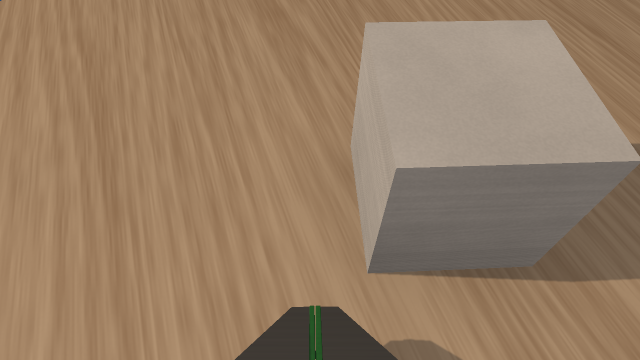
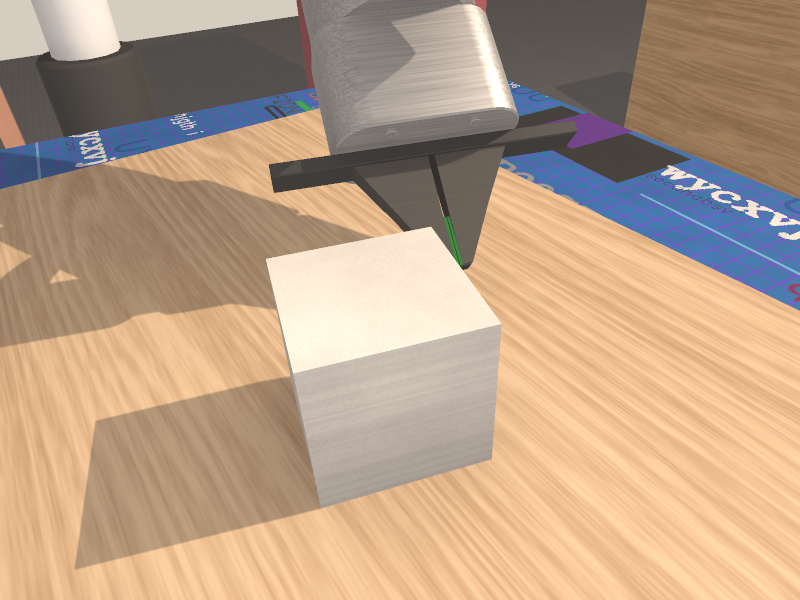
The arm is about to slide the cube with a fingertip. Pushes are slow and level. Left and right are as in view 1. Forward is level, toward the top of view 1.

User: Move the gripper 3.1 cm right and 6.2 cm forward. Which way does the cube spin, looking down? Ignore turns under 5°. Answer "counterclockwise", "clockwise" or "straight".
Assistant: clockwise
